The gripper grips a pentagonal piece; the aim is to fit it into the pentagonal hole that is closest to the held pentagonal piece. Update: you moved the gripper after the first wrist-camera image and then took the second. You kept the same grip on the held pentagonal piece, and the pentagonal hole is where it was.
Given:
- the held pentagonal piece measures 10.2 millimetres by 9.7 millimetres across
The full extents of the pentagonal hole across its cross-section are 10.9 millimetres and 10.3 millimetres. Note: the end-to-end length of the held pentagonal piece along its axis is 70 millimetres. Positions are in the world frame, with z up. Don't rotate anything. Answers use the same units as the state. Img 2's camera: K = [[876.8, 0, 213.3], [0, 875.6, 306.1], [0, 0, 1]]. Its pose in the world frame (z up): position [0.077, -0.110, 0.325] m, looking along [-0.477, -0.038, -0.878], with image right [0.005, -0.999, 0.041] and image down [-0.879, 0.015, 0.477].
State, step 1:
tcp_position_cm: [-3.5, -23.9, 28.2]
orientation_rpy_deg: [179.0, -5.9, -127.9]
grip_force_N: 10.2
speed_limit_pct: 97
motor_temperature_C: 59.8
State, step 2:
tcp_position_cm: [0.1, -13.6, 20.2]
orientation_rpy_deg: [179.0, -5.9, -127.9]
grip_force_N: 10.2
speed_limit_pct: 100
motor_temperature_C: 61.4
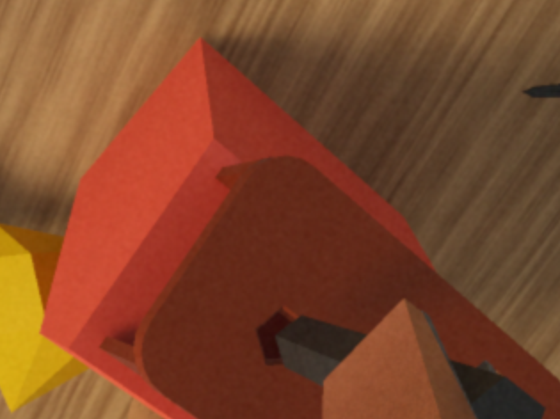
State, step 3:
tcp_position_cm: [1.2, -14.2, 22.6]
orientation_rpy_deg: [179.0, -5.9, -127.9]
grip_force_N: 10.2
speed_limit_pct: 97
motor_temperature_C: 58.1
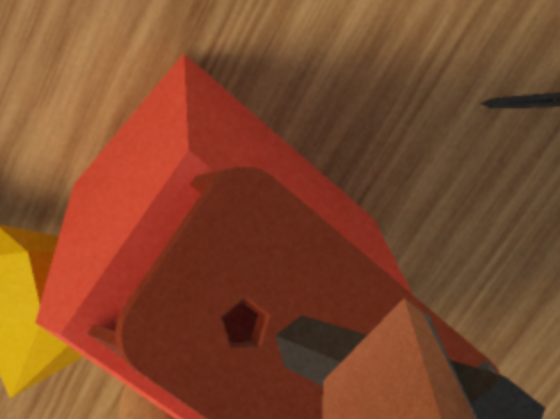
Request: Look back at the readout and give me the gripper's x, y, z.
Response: [1.2, -14.2, 22.6]

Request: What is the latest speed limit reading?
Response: 97%
